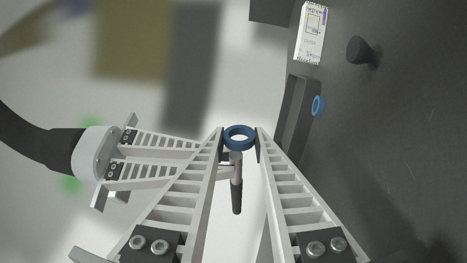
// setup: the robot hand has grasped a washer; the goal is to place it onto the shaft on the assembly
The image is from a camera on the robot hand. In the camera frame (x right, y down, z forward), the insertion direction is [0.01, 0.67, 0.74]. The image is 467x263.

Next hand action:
Swing the washer's rear end 12 deg toward the viewer, pivoting on its leading end. Move the washer 3 mm to the left and 5 mm toward the viewer. Then push it straight on.
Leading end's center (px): [239, 141]
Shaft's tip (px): [235, 154]
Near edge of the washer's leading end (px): [239, 151]
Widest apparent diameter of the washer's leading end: 32 px
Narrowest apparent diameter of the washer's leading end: 20 px
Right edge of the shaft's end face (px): [242, 154]
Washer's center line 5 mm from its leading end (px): [239, 135]
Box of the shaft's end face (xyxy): [228, 149, 242, 160]
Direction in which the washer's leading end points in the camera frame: [0.02, 0.81, 0.59]
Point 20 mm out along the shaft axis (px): [235, 138]
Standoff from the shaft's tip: 12 mm
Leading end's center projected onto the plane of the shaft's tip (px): [239, 150]
